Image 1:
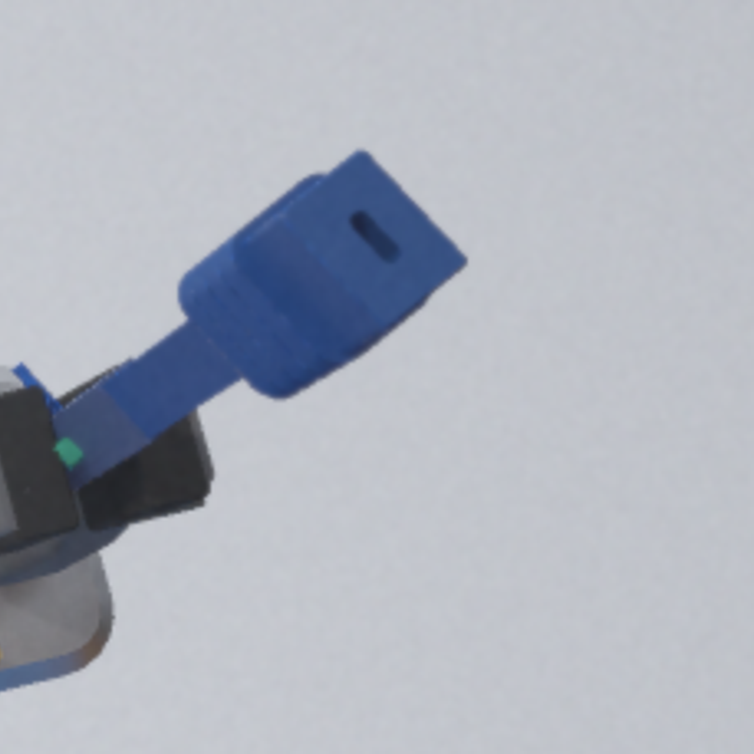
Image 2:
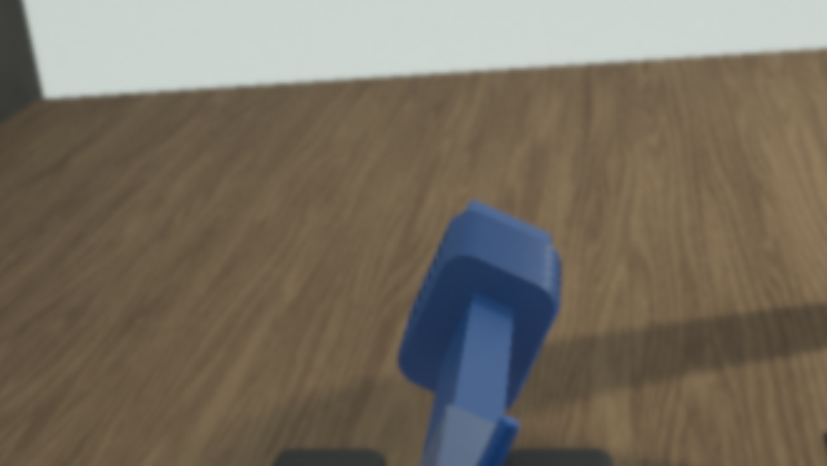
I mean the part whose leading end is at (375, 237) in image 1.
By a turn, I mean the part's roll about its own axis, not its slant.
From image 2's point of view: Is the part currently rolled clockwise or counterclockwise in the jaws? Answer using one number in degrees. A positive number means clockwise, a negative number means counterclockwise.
25

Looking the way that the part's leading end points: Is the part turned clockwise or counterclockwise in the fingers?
clockwise

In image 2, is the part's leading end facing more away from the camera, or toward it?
away

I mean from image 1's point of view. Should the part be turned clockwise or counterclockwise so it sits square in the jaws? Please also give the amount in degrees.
25° clockwise

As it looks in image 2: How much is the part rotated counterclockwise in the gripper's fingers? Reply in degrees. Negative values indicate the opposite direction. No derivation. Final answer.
-25
